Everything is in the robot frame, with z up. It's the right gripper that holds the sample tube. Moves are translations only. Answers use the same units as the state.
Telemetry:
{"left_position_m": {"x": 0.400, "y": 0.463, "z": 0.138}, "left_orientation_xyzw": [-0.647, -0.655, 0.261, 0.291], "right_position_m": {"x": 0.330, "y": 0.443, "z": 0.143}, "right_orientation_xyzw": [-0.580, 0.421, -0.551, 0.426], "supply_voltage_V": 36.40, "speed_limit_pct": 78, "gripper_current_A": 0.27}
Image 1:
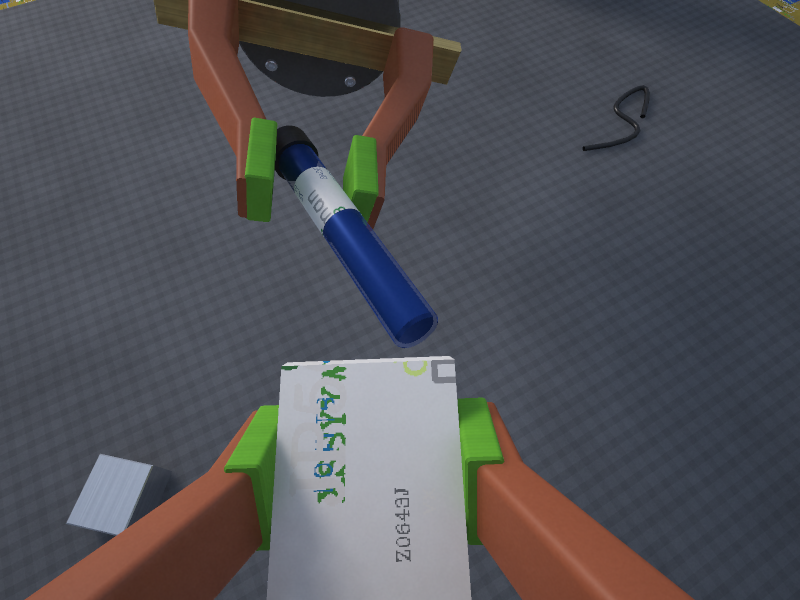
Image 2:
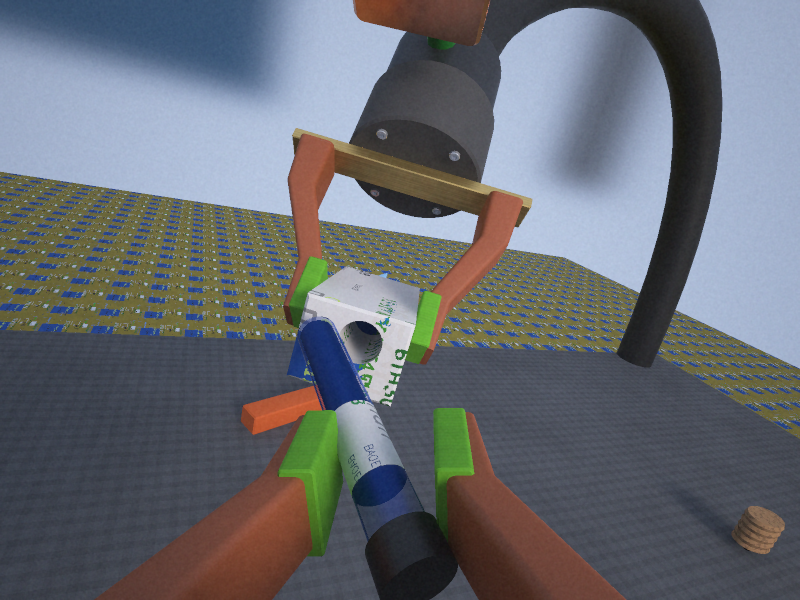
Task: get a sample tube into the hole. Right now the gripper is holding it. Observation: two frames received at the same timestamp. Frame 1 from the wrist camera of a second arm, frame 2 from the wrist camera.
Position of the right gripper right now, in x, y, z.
{"x": 0.330, "y": 0.443, "z": 0.143}
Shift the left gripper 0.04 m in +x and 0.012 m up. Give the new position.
{"x": 0.440, "y": 0.463, "z": 0.150}
